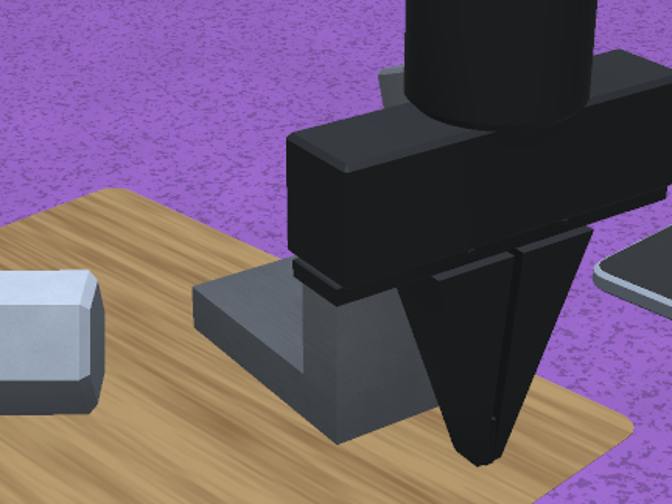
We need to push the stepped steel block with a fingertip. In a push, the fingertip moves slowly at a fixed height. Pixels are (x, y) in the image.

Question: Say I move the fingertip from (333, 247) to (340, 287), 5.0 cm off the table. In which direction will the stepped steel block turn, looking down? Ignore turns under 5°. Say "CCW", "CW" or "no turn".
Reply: no turn
